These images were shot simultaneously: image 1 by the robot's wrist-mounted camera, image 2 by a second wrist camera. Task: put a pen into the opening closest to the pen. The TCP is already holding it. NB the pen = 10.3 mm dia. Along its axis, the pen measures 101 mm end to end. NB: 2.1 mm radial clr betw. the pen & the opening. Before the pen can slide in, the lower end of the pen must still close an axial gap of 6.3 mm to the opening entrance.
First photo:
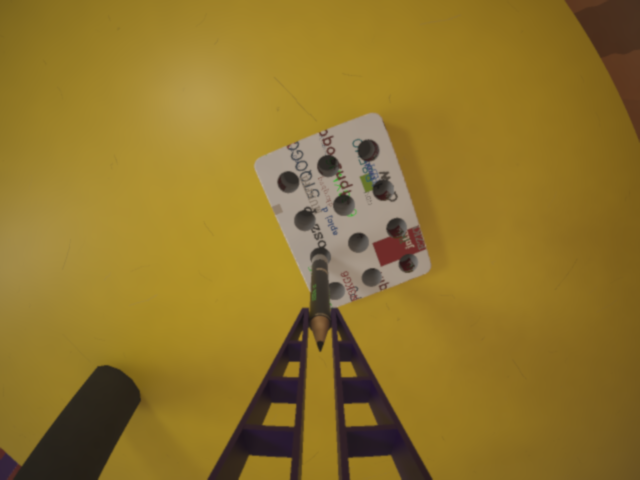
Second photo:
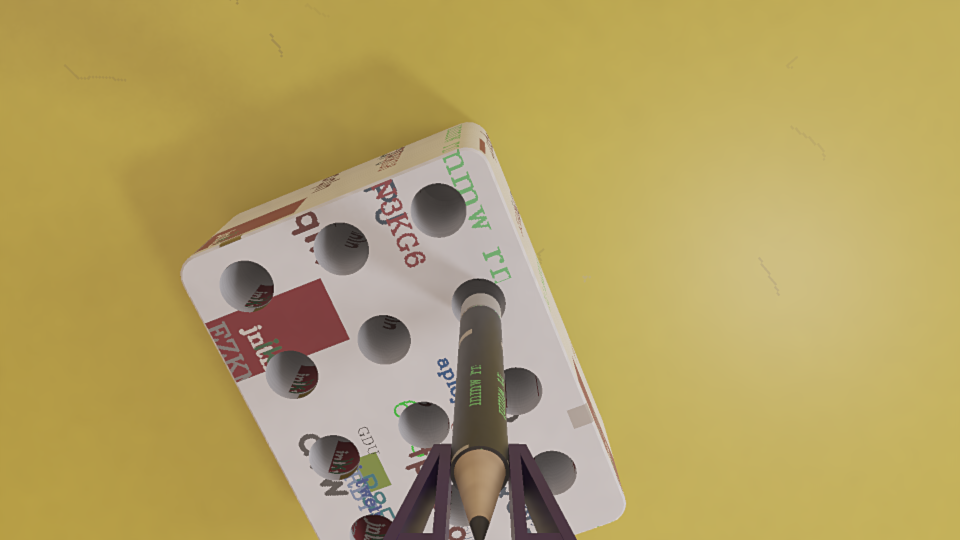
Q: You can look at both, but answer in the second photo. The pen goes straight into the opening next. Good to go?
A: Yes. It's lined up and straight, so guide it straight in.

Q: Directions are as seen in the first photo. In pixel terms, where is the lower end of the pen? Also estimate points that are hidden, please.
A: (319, 261)

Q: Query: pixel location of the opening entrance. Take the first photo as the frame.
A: (320, 257)

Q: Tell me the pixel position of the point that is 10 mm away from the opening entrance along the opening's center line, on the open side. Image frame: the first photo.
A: (320, 262)

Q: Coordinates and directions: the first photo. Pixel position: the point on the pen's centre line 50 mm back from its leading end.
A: (319, 294)

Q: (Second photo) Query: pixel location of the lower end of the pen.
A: (480, 310)

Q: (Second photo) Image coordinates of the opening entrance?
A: (478, 304)

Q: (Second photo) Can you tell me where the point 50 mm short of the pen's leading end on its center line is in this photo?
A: (480, 395)

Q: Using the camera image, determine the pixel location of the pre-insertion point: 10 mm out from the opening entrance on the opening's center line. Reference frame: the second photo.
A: (478, 317)

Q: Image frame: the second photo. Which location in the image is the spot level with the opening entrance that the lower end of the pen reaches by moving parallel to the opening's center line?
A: (480, 302)

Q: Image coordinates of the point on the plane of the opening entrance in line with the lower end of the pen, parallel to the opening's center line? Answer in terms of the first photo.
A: (319, 257)
